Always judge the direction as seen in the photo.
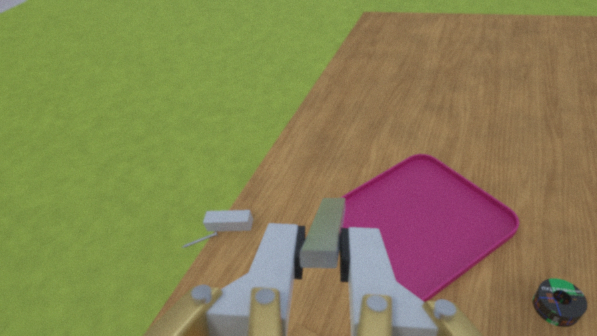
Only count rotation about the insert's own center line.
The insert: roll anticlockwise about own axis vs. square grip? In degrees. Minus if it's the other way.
+4
